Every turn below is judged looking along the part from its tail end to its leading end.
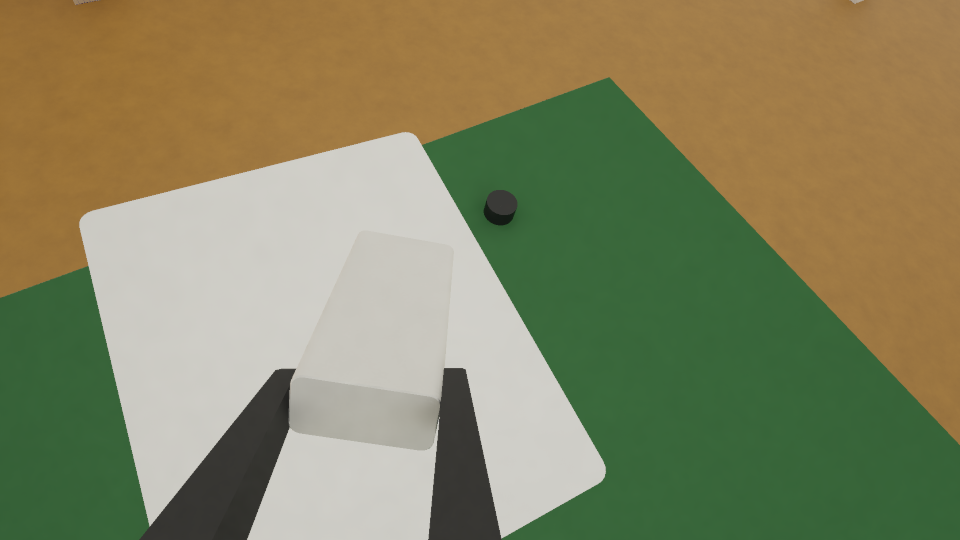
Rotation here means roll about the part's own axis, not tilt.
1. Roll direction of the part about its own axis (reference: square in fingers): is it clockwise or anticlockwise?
Clockwise

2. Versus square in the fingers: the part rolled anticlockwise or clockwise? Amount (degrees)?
Clockwise, 11°
